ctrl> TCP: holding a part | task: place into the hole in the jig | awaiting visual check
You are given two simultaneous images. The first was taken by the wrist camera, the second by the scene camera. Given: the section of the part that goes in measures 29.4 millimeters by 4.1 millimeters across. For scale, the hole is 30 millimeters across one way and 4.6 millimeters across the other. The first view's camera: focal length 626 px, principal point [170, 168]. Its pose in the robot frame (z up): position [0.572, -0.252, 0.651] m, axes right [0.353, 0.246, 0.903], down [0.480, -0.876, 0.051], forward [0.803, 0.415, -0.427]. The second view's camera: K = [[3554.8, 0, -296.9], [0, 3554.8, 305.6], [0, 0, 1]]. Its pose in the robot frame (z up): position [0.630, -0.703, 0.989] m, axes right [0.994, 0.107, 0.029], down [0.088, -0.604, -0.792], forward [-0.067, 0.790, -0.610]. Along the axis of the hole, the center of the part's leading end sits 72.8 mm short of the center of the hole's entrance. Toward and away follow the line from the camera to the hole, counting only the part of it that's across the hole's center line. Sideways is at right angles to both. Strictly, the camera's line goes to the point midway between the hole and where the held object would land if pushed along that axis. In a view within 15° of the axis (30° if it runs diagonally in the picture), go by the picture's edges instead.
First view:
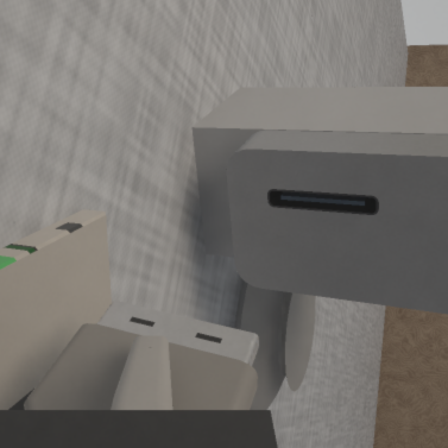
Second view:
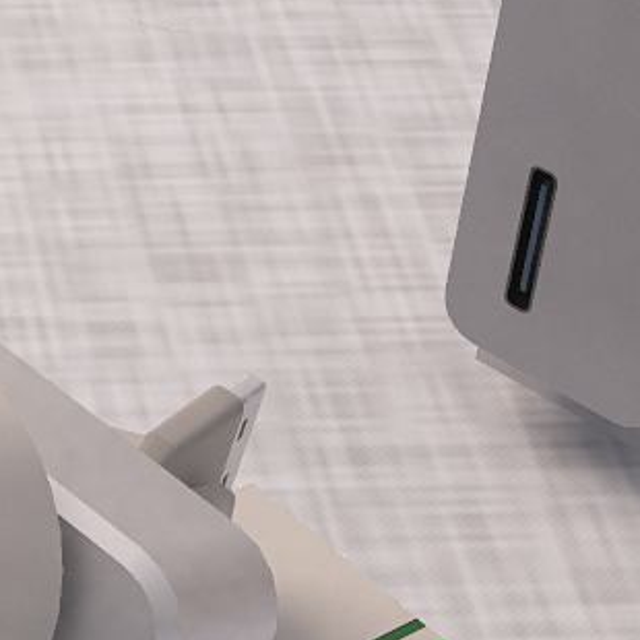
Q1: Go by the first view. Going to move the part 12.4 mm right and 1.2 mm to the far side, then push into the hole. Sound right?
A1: Not yet. Tilt the part's tail end 4° left, pivoting on its leading end. Roll it 7° counterclockwise, as seen from its tail end. Then make that move, and guide it straight in.

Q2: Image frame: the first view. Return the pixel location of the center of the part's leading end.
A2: [182, 323]

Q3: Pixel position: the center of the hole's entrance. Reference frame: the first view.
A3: [321, 201]

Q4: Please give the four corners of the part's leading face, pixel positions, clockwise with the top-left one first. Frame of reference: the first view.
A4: [112, 298], [259, 333], [258, 350], [113, 315]

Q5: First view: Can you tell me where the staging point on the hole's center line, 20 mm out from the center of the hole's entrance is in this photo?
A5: [304, 234]

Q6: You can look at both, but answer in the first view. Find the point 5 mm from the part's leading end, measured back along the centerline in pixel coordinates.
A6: [173, 341]

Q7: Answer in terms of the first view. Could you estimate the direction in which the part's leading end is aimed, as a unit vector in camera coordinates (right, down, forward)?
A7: [0.36, -0.43, 0.83]

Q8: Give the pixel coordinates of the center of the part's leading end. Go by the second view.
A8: [237, 440]

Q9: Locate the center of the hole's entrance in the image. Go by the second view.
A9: [530, 240]

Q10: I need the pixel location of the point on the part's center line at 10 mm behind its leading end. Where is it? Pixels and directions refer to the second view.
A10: [203, 465]

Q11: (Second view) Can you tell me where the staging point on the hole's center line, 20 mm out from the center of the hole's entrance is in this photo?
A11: [464, 285]

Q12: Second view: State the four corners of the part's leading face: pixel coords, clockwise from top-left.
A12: [249, 370], [268, 383], [225, 508], [206, 495]

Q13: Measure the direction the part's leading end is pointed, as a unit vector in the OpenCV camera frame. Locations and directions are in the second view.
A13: [0.67, -0.40, 0.63]

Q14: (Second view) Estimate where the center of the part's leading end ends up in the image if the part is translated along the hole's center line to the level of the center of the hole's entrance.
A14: [488, 267]

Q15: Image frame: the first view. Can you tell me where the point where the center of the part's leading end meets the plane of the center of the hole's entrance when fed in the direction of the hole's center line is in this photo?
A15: [284, 176]
